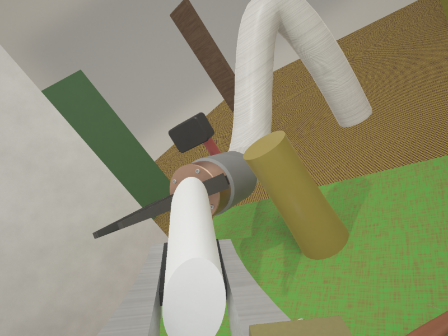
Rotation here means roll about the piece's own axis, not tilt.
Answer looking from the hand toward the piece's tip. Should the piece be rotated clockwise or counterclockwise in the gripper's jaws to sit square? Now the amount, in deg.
Counterclockwise, 5°
